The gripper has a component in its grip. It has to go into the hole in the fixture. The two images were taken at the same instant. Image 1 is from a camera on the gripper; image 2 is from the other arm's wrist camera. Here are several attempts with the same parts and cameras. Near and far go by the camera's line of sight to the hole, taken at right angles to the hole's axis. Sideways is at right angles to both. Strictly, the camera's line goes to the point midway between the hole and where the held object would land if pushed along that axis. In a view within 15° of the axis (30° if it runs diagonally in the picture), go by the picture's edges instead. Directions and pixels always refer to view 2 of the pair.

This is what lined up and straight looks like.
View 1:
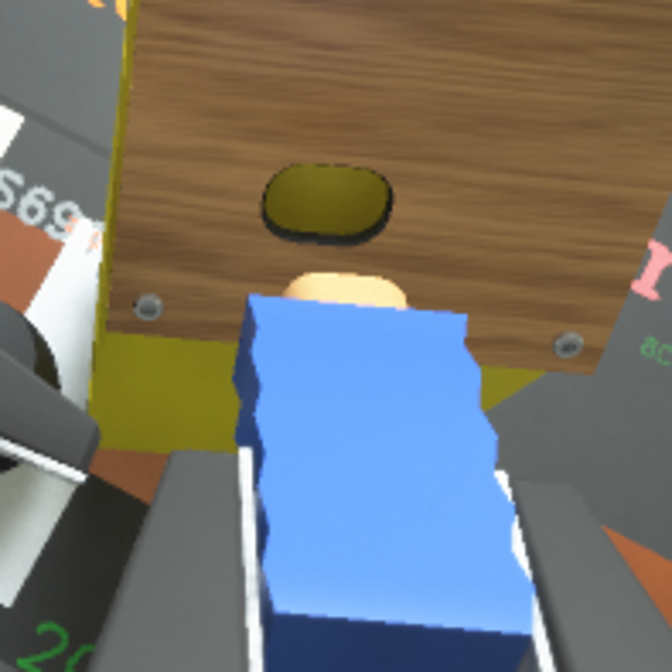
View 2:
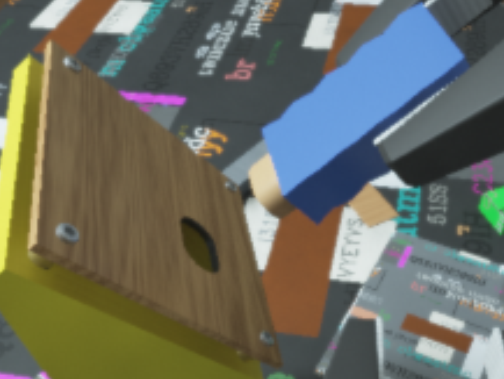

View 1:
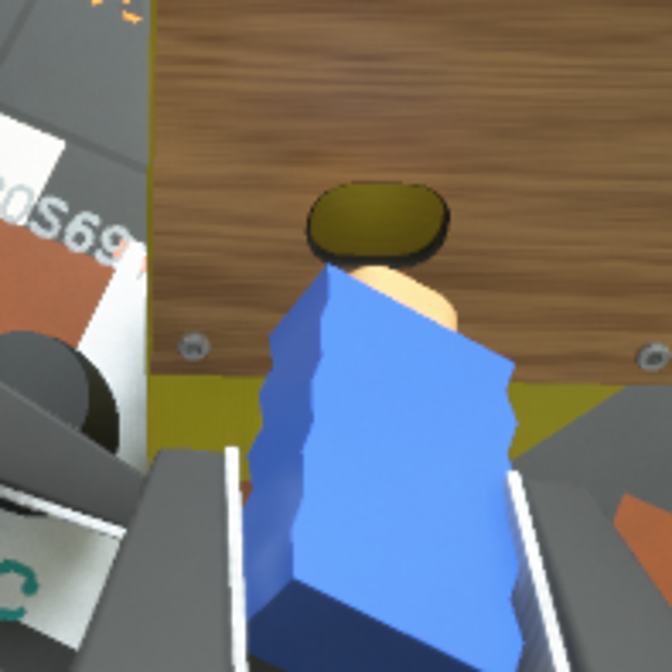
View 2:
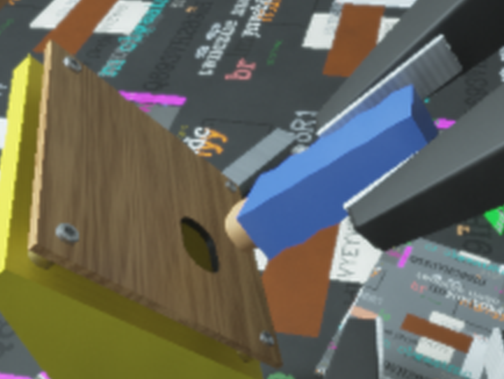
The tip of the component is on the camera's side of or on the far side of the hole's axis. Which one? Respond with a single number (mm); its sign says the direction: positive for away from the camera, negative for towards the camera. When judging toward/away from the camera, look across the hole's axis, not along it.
4.4
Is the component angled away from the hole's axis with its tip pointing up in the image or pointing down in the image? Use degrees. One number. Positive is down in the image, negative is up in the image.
-6
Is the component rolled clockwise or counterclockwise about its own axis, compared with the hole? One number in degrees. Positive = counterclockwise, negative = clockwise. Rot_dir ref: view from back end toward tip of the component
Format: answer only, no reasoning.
-27
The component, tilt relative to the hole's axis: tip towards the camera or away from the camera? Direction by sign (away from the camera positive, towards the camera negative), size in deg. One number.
7
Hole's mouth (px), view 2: [200, 244]
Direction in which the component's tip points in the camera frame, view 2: [-0.81, 0.40, 0.42]

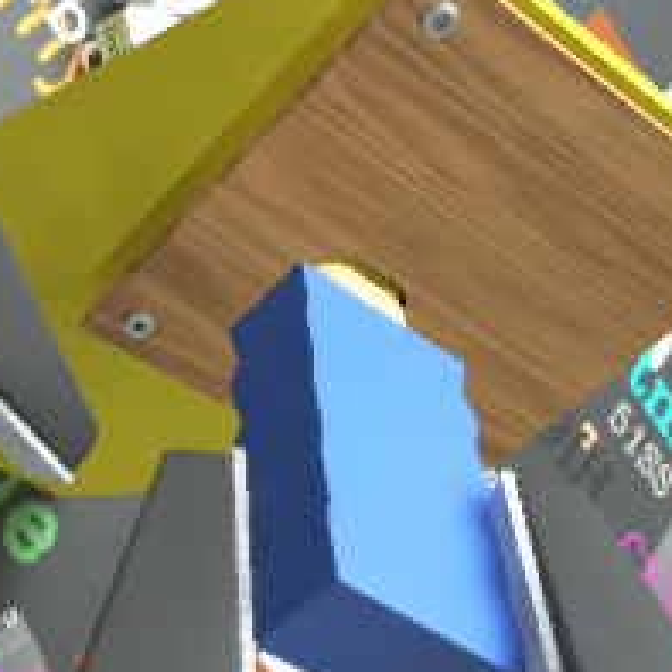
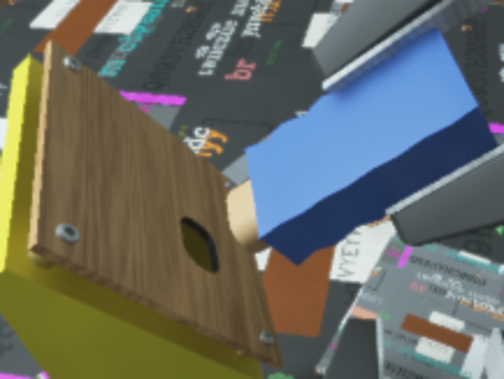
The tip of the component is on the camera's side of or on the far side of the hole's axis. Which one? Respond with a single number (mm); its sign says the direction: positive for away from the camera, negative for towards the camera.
-16.4
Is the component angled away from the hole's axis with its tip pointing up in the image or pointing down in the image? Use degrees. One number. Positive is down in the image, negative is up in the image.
-5
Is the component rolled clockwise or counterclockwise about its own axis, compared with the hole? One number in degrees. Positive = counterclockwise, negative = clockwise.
2
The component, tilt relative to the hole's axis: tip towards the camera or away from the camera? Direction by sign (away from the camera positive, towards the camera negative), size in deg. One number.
3
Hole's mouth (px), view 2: [200, 244]
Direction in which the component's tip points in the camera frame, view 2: [-0.82, 0.43, 0.38]

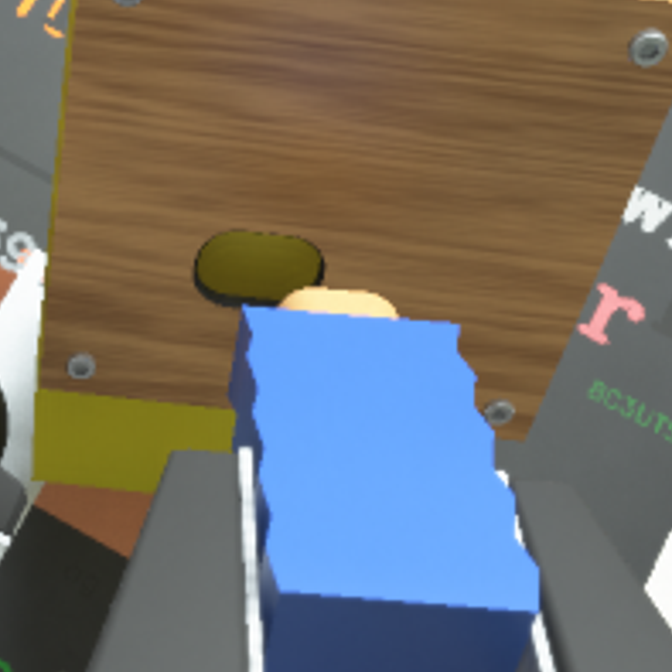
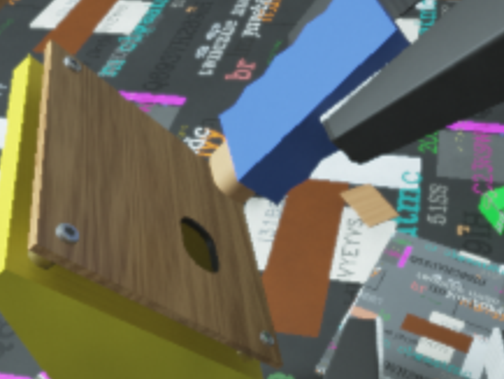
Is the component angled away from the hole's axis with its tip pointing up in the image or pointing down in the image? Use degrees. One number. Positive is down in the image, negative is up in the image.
4
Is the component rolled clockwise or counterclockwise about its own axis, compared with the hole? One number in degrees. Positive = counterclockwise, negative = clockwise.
2
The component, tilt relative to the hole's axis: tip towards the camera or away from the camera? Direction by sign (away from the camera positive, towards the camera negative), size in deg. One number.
3
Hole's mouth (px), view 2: [200, 244]
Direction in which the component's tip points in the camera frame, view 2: [-0.72, 0.56, 0.40]

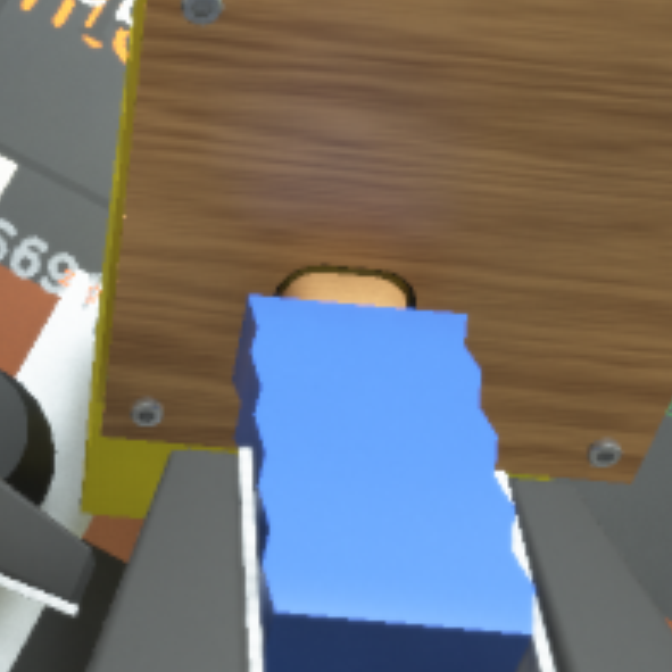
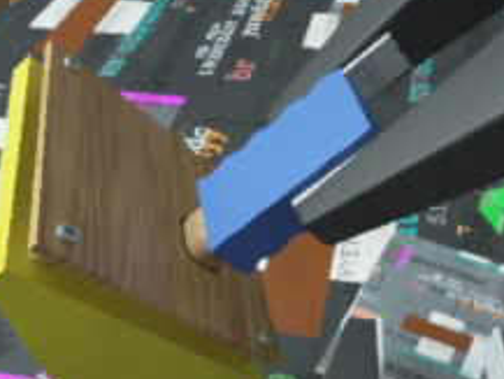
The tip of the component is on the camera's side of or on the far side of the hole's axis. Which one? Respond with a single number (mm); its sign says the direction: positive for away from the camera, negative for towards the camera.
-0.4
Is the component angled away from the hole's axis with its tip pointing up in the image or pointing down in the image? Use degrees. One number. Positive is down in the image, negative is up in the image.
0
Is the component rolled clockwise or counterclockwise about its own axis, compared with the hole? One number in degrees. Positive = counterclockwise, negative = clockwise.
0
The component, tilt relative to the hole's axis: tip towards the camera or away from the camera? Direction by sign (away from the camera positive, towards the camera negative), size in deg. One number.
0
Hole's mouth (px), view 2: [200, 244]
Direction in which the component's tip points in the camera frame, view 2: [-0.78, 0.53, 0.34]
